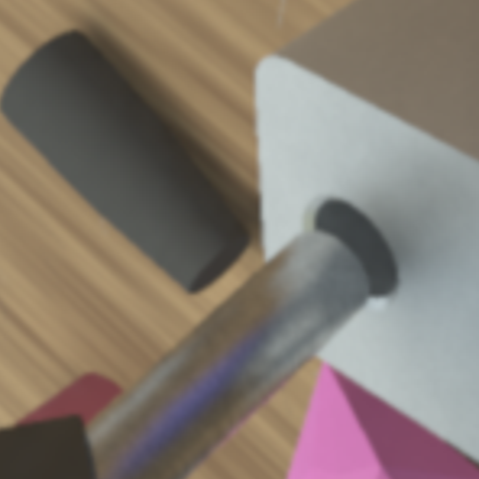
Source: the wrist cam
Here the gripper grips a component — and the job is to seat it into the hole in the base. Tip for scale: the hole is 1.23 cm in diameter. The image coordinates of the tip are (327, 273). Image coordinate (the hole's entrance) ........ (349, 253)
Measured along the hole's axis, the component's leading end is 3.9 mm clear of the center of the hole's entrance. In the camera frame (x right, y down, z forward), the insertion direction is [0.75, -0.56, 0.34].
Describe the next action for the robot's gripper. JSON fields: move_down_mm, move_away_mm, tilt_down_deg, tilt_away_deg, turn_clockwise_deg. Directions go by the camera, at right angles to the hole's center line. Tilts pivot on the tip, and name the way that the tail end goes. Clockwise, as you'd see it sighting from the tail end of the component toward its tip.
{"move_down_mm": -0.3, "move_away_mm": 0.4, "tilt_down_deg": -5, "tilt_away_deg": 7, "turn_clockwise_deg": 0}
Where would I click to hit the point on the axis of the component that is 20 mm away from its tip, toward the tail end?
(211, 382)
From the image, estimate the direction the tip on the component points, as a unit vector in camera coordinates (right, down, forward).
[0.65, -0.61, 0.45]
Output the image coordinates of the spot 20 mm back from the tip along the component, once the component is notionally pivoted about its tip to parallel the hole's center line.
(190, 374)
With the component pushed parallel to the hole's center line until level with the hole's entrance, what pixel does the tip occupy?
(353, 254)
